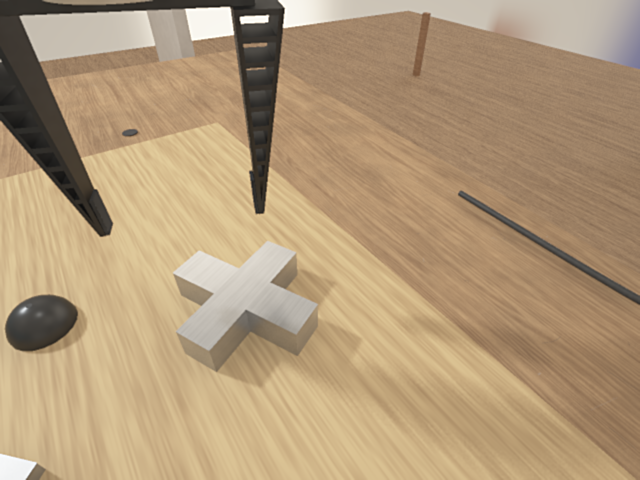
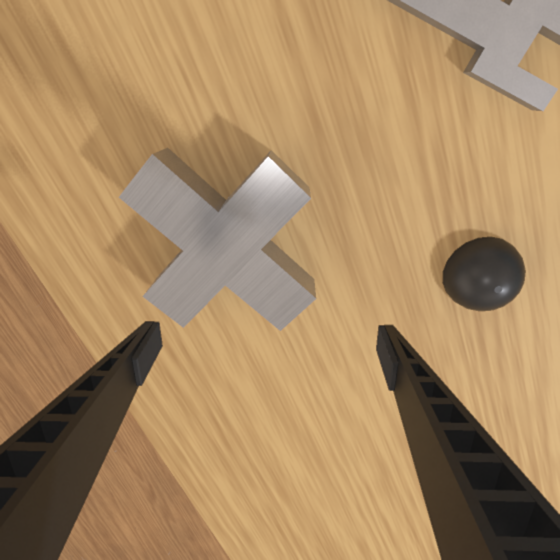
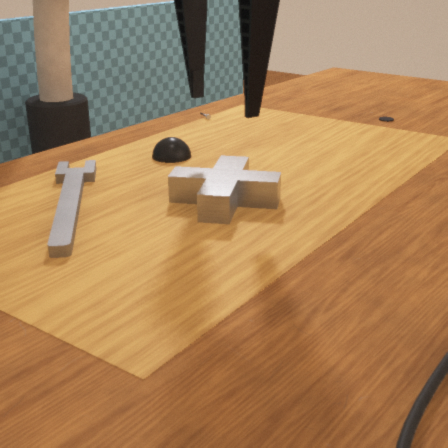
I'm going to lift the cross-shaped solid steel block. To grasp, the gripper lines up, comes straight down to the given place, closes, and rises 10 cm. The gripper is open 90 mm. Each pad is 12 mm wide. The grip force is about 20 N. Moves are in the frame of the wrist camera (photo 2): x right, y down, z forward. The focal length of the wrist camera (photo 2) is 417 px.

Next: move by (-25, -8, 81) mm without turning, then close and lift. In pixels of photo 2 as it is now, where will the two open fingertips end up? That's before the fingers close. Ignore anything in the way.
(157, 303) and (304, 305)

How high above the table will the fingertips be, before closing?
8 mm

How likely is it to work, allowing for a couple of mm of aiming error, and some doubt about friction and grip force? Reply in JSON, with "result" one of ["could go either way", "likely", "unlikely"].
{"result": "unlikely"}
